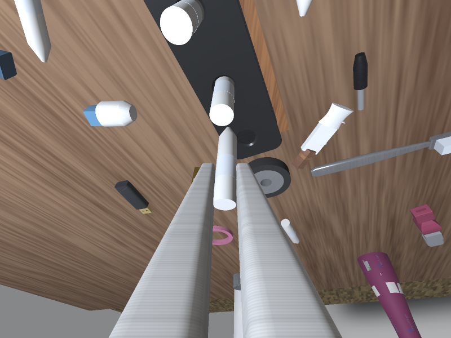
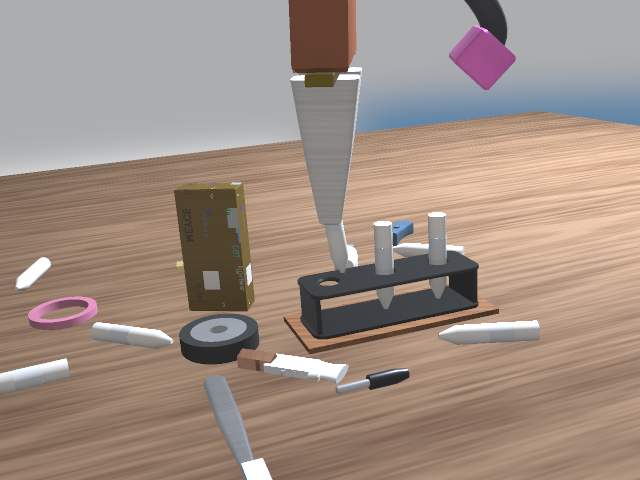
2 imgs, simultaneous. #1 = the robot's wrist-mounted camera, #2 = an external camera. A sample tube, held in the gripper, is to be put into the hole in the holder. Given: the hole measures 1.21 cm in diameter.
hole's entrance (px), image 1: [247, 137]
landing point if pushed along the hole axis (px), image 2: [342, 273]
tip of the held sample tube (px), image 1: [228, 128]
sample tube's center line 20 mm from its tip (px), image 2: [337, 242]
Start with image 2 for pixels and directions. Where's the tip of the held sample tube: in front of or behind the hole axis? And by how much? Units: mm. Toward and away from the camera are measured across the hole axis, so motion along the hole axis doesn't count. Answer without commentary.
behind, 12 mm
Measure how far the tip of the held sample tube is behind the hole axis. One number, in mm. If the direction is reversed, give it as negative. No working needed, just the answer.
12
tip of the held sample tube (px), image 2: [342, 272]
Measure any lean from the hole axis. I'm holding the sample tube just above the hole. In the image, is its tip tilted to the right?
Yes
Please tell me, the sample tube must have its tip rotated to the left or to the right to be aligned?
To the left.
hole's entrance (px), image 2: [328, 281]
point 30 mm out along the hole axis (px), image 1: [249, 168]
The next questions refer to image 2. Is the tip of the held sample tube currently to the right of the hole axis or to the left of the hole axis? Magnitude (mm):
right, 9 mm
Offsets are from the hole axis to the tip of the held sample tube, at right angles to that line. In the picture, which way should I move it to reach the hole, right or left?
left
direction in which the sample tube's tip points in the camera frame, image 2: [0.19, 0.94, 0.28]
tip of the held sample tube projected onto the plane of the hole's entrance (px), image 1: [228, 127]
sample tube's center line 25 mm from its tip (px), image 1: [226, 156]
